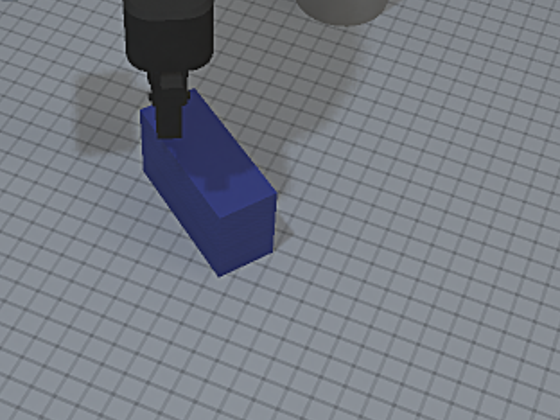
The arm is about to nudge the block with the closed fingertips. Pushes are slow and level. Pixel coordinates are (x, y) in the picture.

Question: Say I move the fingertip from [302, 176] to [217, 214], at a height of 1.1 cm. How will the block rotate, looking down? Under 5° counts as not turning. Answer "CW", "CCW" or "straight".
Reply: CW
